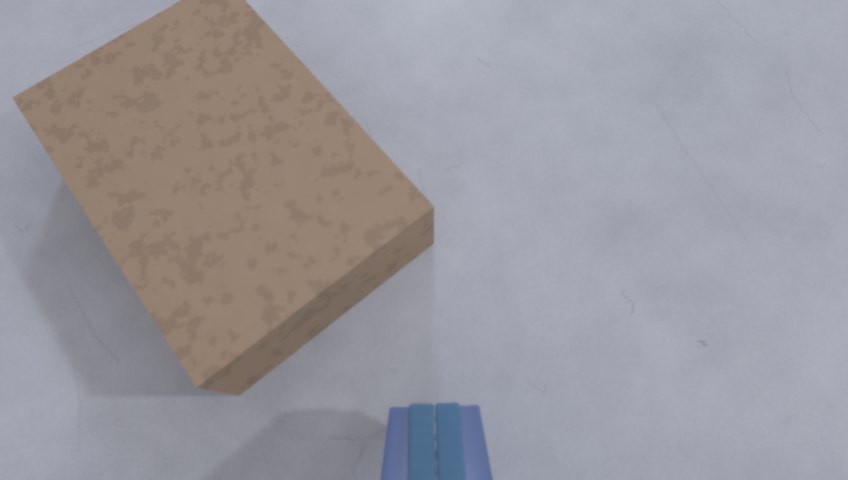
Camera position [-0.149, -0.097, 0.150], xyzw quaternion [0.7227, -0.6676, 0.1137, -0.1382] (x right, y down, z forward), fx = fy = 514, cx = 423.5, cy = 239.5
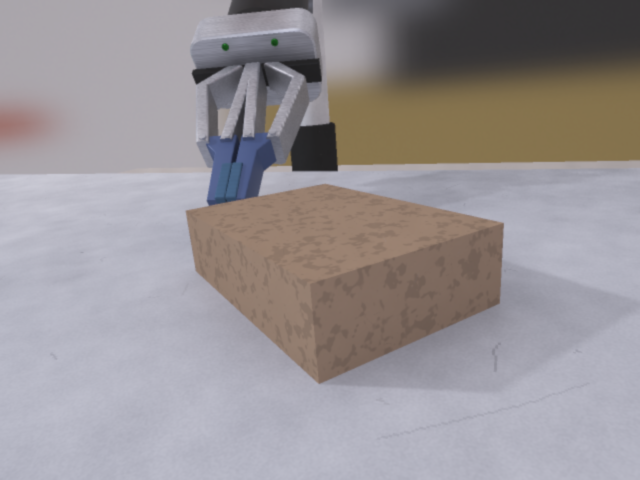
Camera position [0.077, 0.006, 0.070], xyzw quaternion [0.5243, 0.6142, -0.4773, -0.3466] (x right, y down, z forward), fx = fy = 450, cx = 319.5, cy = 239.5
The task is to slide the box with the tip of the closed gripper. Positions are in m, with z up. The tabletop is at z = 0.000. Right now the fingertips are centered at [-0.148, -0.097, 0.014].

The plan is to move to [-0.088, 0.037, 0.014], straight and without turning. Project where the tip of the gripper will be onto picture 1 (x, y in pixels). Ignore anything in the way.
[5, 178]

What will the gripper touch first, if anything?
The box
